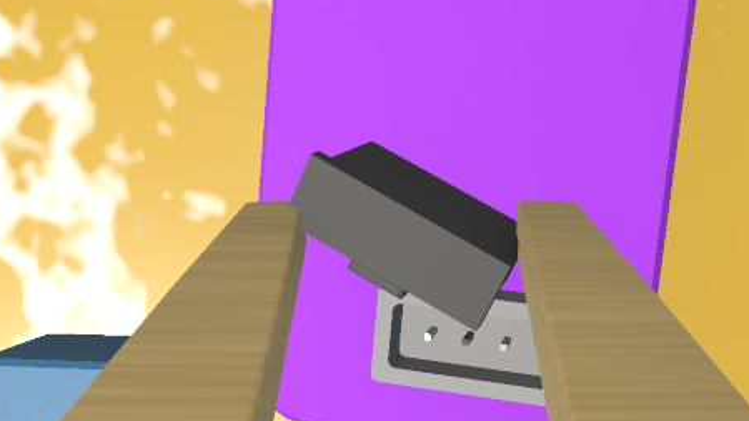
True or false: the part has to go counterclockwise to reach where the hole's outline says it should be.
True.
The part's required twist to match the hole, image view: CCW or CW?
CCW
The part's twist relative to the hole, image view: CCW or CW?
CW
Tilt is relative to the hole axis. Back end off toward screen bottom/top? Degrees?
Toward screen bottom, 7.2°
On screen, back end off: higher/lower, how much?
Lower, 7.2°
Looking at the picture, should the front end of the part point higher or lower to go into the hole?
lower
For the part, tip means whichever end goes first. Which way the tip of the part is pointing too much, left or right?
It points too much to the right.
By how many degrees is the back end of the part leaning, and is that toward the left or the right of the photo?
6.4°, toward the left.
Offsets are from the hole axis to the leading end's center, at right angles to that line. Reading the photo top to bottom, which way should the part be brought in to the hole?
Toward the bottom
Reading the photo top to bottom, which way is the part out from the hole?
Toward the top
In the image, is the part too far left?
Yes
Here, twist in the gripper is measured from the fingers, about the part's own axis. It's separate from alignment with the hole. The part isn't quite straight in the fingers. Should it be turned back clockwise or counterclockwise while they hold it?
It should be turned back counterclockwise, 25.6 degrees.
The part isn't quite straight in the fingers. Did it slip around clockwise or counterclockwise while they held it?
It slipped around clockwise, 25.6 degrees.
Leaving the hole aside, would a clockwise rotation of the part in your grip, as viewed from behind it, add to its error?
Yes
